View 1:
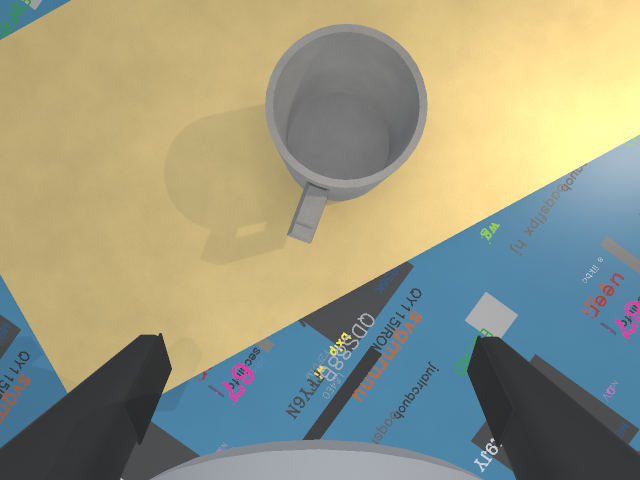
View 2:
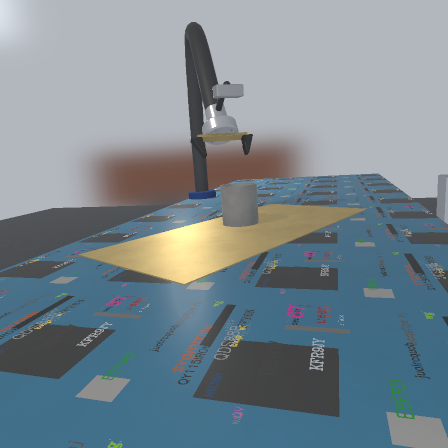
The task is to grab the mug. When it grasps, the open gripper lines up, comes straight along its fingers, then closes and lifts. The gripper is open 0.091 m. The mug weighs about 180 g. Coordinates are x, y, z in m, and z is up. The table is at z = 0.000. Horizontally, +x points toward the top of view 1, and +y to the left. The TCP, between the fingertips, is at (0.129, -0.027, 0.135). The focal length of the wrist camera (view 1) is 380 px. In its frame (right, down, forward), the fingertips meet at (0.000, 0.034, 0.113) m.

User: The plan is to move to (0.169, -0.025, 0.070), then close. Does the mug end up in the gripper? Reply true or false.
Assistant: false

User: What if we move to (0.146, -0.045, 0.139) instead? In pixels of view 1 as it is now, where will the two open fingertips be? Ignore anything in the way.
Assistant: (224, 294) and (540, 296)

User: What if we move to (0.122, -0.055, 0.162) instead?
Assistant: (243, 419) and (639, 422)

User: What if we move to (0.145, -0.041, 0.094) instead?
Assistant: (241, 280) and (464, 281)

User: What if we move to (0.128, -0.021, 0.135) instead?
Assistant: (147, 353) and (452, 355)

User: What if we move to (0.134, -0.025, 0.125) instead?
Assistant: (172, 324) and (450, 326)

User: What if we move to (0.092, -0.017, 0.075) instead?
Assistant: (198, 389) and (395, 390)

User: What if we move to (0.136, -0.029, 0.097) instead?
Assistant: (210, 302) and (438, 303)
